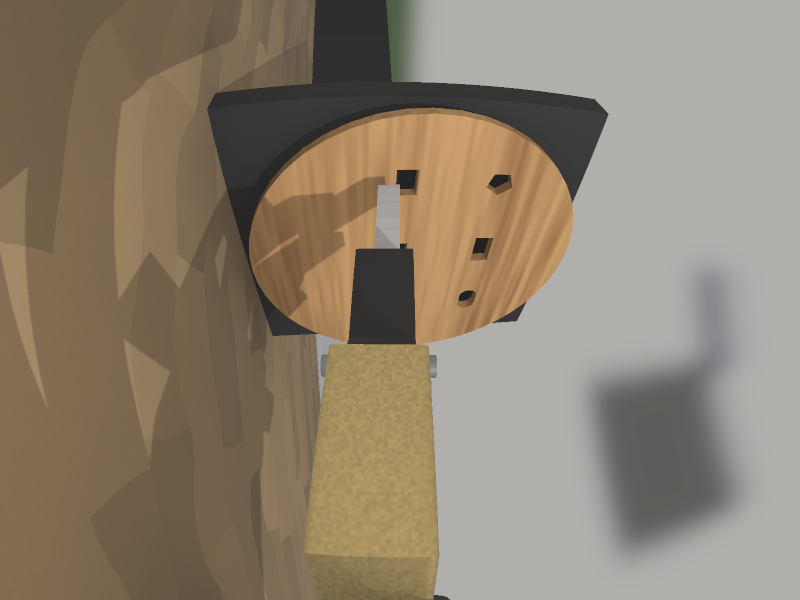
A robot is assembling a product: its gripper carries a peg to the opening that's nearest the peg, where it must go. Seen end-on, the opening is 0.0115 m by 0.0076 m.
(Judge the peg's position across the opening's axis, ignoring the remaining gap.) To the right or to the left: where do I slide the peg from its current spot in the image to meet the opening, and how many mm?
To the right, 6.8 mm

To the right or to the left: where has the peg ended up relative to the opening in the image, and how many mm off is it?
To the left, 6.8 mm

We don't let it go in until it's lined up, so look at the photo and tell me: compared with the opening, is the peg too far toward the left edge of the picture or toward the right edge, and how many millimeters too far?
Toward the left edge, 6.8 mm

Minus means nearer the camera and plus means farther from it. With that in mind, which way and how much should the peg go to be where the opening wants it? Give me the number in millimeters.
+1.8 mm

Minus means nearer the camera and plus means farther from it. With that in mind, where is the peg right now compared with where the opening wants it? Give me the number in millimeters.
-1.8 mm

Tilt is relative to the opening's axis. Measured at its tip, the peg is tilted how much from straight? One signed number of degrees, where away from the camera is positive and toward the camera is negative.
-5°

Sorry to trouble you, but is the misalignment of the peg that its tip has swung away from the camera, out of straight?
No

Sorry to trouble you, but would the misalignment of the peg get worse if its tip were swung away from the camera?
No

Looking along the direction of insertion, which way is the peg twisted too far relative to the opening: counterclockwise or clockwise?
counterclockwise

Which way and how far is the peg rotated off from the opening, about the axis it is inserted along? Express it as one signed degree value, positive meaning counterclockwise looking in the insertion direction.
+4°

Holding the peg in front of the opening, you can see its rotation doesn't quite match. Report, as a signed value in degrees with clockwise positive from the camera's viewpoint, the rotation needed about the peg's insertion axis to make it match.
+4 degrees

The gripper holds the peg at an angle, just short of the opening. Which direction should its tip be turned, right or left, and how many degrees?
Left, 7 degrees

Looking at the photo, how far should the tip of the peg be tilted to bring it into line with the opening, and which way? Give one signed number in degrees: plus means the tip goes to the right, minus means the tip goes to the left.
-7°
